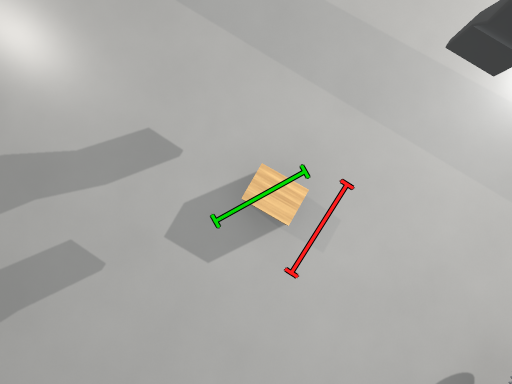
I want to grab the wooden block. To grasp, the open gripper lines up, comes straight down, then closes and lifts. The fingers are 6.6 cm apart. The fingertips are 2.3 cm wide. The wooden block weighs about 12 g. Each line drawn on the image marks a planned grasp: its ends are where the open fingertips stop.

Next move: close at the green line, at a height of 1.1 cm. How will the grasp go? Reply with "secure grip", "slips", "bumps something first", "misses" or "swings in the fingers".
secure grip

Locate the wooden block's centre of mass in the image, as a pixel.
[274, 195]
